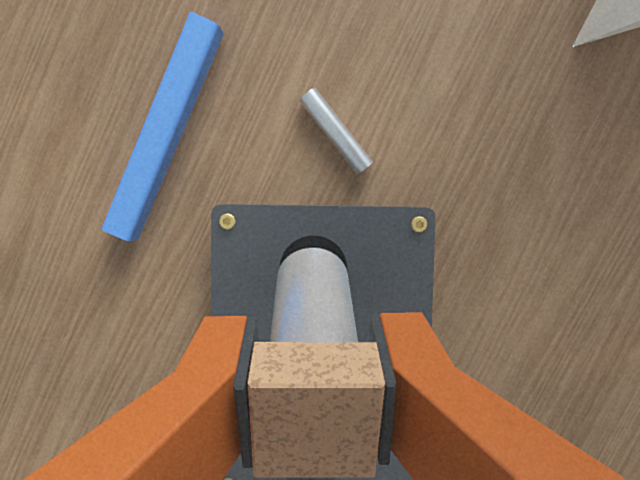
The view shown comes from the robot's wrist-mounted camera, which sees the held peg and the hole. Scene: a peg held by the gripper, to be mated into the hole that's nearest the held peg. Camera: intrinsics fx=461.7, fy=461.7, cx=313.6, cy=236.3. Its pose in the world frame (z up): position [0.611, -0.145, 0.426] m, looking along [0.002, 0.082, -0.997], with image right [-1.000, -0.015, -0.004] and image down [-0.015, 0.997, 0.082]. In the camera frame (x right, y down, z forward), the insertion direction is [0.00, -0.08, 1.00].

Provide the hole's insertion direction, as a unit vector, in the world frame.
[0.00, 0.00, -1.00]

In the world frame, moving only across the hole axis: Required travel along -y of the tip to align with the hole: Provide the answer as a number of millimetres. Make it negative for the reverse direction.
-1.8

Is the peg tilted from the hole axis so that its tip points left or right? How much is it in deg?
Left, 1 degree

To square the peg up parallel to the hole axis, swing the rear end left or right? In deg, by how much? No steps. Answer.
Left, 1 degree

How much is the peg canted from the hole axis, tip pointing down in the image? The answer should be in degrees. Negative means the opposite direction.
-21

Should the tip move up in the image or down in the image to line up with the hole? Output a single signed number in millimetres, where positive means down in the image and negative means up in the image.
1.8

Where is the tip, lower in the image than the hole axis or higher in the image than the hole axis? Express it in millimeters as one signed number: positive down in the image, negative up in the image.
-1.8

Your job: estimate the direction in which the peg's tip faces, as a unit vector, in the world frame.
[0.02, -0.35, -0.94]

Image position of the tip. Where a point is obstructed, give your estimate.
(312, 277)

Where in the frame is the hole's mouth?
(313, 269)

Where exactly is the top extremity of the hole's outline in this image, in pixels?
(313, 235)

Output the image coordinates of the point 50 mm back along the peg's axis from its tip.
(315, 422)

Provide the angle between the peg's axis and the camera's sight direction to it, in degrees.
30 degrees

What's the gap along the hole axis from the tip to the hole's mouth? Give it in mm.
Can't tell exactly when looking along the axis: roughly 14 to 30 mm. A look from the side would settle it.

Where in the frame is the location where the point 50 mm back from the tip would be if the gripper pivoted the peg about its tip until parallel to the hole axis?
(310, 329)

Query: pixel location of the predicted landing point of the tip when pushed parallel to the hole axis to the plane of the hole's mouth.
(313, 264)
